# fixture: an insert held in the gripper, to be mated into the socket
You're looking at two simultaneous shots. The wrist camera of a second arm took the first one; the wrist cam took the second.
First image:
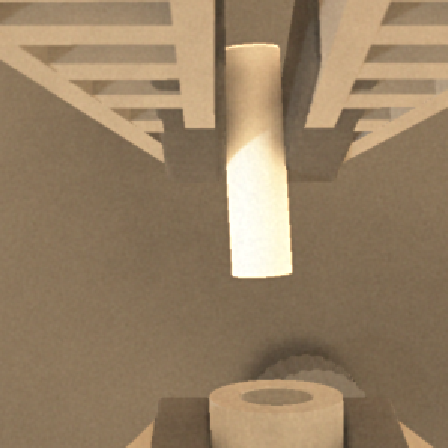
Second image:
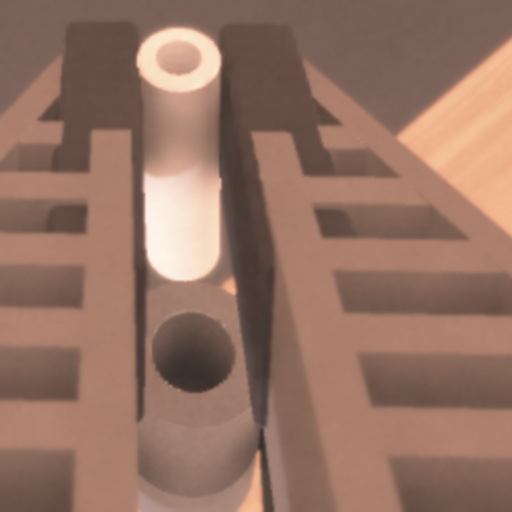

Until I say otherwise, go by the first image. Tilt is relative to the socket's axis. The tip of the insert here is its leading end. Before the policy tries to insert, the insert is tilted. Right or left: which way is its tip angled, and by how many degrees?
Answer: Right, 2.5 degrees
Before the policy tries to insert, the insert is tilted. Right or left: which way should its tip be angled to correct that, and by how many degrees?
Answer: Left, 2.5 degrees
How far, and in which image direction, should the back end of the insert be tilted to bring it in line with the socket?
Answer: 2.5° to the right
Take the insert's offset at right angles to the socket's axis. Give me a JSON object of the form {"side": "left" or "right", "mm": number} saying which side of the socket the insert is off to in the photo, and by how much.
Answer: {"side": "left", "mm": 1.7}
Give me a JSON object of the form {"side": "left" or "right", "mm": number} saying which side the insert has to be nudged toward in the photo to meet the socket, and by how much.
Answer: {"side": "right", "mm": 1.7}
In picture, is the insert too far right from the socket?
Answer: No
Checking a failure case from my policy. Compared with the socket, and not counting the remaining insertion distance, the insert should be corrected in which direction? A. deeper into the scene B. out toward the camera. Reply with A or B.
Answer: B
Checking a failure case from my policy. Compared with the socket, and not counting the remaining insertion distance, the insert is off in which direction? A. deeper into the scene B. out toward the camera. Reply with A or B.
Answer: A
